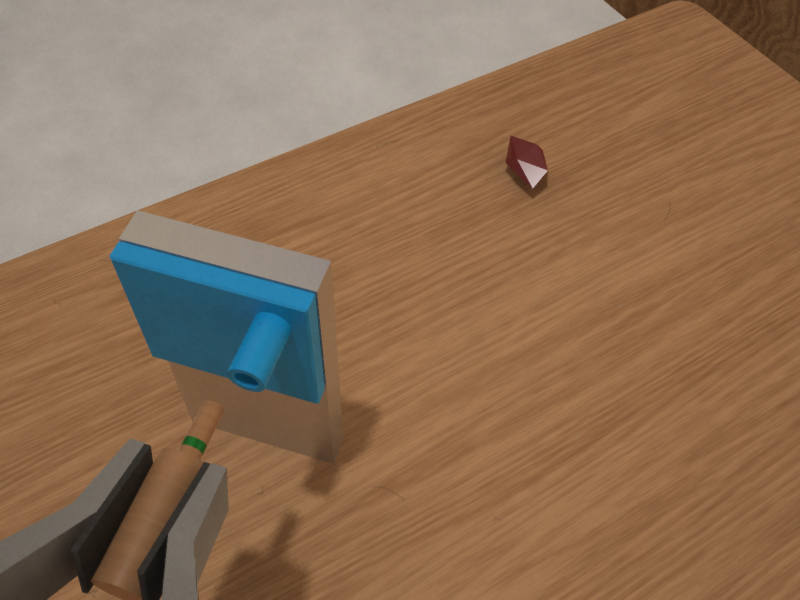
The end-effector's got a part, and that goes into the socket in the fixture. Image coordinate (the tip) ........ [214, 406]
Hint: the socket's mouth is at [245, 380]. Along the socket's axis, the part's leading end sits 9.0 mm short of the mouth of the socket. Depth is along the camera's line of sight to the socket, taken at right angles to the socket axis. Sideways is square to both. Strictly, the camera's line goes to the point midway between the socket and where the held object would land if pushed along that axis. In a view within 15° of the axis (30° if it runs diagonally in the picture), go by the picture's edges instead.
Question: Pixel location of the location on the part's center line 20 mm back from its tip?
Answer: [178, 476]

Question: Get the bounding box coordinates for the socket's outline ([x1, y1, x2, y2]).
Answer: [233, 373, 257, 387]

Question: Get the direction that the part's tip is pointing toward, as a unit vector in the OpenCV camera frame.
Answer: [0.30, -0.78, 0.56]

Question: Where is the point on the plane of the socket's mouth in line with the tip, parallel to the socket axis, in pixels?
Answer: [228, 376]

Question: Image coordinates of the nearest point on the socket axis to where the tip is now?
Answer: [231, 410]

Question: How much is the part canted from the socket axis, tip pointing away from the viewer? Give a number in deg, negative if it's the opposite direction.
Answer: 0

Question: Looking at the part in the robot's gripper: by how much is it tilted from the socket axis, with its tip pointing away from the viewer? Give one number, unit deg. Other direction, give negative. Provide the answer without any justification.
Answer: 0

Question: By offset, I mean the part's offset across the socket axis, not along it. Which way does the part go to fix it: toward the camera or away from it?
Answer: Toward the camera, 2.0 mm.

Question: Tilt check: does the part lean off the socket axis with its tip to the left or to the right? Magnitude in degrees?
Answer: 0°

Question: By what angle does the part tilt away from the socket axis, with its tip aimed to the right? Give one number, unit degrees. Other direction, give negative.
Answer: 0
